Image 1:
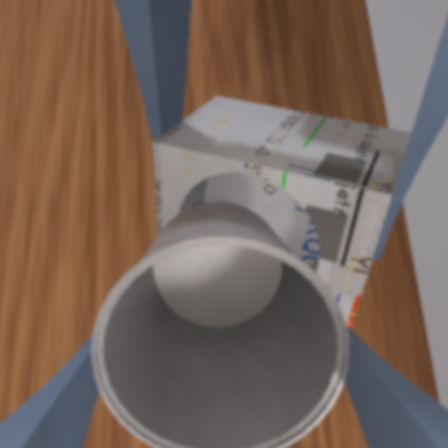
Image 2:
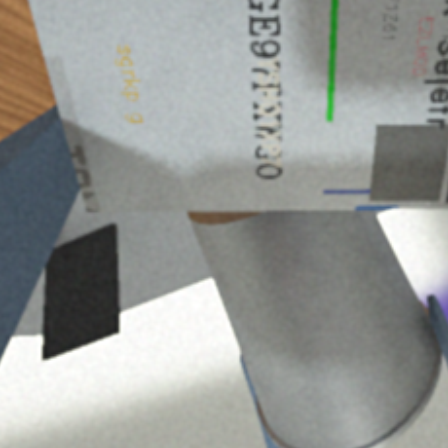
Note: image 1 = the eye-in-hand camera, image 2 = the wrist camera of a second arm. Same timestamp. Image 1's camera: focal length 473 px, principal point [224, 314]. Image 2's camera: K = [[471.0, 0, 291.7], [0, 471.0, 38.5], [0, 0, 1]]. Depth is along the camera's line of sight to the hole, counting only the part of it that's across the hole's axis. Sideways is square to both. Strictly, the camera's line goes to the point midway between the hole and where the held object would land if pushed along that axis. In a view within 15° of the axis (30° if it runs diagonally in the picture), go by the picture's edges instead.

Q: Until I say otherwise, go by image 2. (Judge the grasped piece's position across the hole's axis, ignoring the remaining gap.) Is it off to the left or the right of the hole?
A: left
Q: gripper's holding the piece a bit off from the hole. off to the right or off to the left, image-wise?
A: to the left
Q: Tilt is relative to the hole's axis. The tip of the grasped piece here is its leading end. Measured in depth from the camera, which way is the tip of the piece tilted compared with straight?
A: Away from the camera
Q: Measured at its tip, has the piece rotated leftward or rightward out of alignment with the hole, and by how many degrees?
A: Leftward, 21°
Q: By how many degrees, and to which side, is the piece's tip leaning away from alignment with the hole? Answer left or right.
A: 21 degrees, left
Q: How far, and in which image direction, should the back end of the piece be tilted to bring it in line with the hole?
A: 21° to the left
